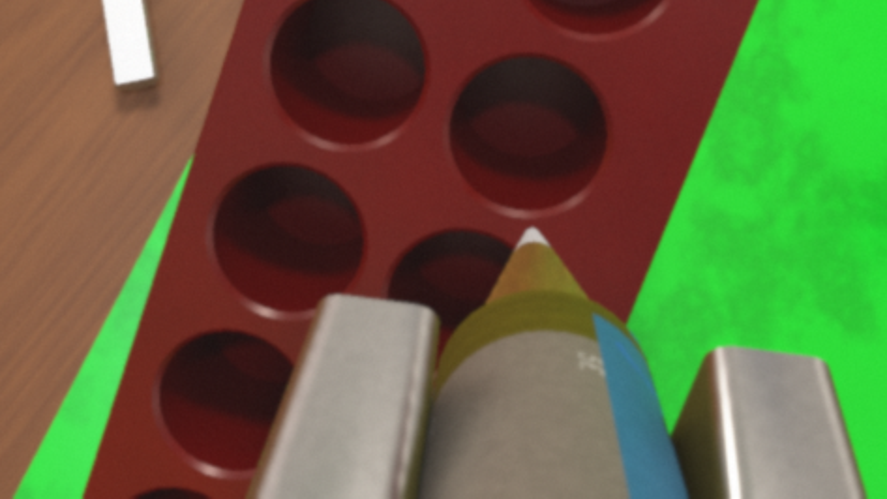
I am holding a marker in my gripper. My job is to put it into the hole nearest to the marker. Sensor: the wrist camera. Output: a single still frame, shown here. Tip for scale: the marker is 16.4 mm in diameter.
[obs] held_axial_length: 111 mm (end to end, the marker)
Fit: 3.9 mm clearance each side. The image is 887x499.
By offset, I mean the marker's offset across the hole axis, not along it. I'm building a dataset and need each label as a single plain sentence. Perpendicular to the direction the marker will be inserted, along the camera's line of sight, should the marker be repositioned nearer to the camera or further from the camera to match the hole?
It should be repositioned further from the camera.
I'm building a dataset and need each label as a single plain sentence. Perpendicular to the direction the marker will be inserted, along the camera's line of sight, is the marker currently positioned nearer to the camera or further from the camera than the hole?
It is positioned nearer to the camera.
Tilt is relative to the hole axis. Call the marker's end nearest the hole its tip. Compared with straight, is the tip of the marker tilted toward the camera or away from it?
The tip is tilted 2.2° away from the camera.
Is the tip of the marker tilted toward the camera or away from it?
away
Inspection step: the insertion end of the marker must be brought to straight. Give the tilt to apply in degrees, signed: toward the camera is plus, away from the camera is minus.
2.2°
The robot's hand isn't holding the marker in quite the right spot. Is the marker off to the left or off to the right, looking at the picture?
It's off to the right.
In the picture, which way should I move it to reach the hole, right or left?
left
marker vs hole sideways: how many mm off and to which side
0.7 mm, right
